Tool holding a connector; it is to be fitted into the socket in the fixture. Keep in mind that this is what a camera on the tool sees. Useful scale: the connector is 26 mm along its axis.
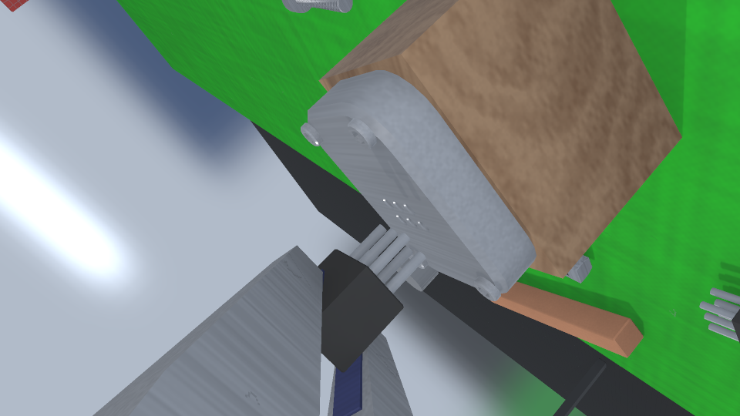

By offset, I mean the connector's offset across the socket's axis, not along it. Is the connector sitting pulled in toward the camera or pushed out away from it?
Pulled in toward the camera, 10.1 mm.

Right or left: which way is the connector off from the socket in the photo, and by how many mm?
Right, 3.1 mm

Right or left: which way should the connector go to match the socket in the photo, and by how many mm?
Left, 3.1 mm

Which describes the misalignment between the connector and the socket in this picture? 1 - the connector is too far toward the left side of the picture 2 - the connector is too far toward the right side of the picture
2
